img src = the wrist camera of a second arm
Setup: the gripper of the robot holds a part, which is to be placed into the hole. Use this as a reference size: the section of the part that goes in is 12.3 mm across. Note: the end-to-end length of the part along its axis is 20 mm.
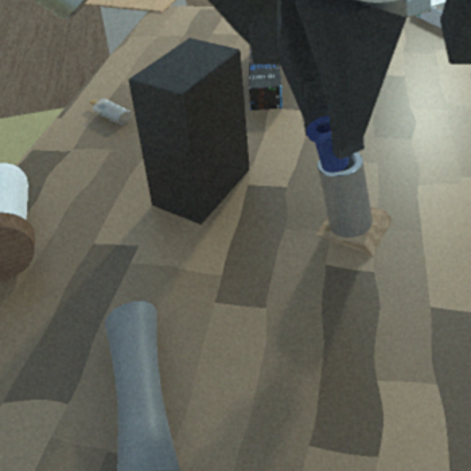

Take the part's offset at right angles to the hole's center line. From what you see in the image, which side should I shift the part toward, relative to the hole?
The right
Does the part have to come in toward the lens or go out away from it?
out
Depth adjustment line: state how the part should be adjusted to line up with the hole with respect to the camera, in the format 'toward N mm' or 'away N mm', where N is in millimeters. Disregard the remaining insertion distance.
away 8.2 mm
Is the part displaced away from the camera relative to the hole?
No
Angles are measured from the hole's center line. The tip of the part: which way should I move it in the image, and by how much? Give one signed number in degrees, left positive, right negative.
4°
